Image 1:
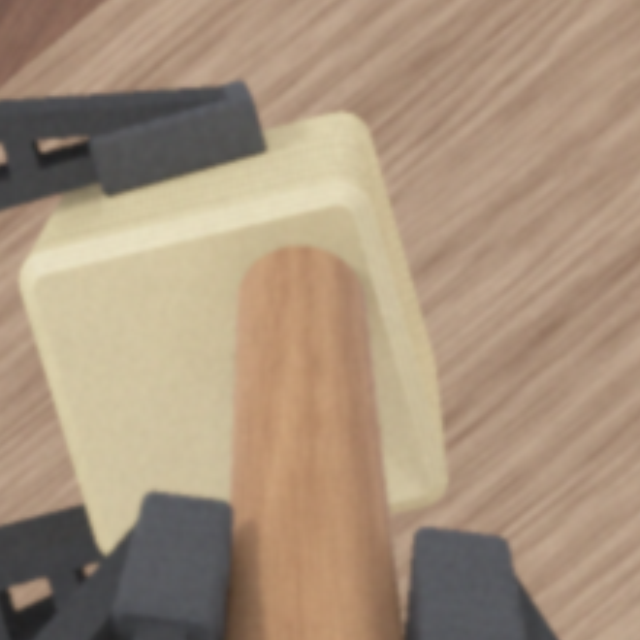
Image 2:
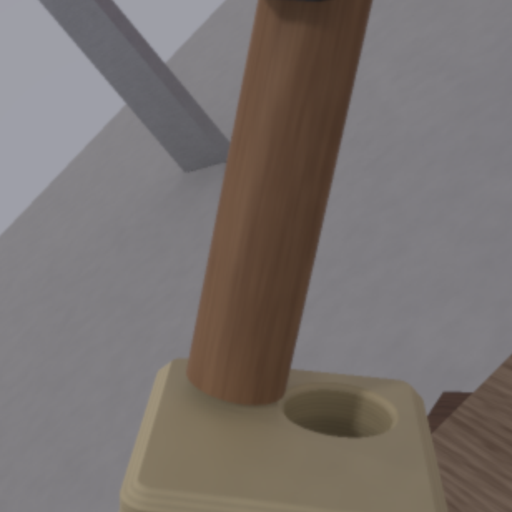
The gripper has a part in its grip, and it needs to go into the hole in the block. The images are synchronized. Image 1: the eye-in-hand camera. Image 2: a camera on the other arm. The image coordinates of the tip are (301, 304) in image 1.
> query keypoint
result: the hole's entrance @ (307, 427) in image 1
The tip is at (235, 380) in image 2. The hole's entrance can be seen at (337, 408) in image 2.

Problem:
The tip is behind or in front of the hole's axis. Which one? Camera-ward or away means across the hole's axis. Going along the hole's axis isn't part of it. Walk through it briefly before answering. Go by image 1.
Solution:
Image 1: tip at (301, 304), hole at (307, 427)
Image 2: tip at (235, 380), hole at (337, 408)
Let g be the gap along the axis, d the offset away from image 1's camera, and s the offset to the right in image 1
s ≈ -1.7 mm
In image 1 it looks -12.5 mm out along the axis: 0.37 g + 0.93 d + 0.01 s = -12.5
In image 2 it looks 1.8 mm out along the axis: 0.9 g - 0.12 d + 0.42 s = 1.8
Solving: g = 1.0 mm, d = -13.8 mm
Answer: in front
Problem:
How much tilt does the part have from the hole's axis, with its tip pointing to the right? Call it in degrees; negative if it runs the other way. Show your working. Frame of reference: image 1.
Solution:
Tip at (301, 304)
50 mm back along its center line: (311, 571)
If it were straight, that would be at (283, 505)
The difference has a component of 32.7 px to the right
At about 12.7 px/mm, that's 32.7 / 12.7 = 2.6 mm
Its tail end leans asin(2.6 / 50) = 3° that way, so its tip points to the left
Answer: -3
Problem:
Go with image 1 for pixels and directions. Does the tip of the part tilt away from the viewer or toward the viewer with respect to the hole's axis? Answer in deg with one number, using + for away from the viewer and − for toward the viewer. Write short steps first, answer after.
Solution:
Tip at (301, 304)
50 mm back along its center line: (311, 571)
If it were straight, that would be at (283, 505)
The difference has a component of 64.0 px away from the viewer
At about 11.75 px/mm, that's 64.0 / 11.75 = 5.4 mm
Its tail end leans asin(5.4 / 50) = 6° that way, so its tip points toward the viewer
Answer: -6
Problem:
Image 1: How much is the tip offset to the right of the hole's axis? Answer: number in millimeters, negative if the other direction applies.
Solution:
-1.7
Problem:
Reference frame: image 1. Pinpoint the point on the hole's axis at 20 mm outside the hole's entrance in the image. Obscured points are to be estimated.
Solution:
(302, 507)
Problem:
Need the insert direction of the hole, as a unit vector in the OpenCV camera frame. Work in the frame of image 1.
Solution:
[0.19, -0.14, 0.97]
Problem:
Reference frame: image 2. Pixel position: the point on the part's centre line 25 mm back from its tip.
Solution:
(272, 204)
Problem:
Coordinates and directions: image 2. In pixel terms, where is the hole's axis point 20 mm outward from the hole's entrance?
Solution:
(352, 263)
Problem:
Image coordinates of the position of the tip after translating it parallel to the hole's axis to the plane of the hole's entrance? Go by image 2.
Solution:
(235, 387)
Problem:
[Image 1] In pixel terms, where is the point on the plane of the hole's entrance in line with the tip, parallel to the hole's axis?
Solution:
(301, 301)
